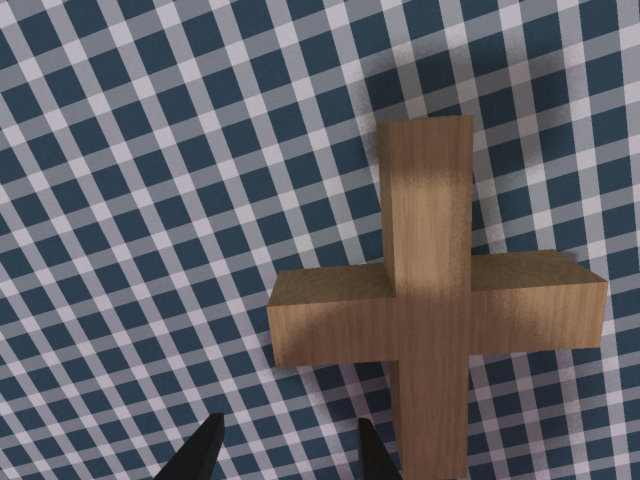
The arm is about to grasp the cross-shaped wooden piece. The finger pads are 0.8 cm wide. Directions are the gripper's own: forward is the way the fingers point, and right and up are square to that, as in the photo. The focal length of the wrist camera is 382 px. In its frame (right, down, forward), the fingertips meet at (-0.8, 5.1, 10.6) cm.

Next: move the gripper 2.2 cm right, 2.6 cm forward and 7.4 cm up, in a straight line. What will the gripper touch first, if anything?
The cross-shaped wooden piece
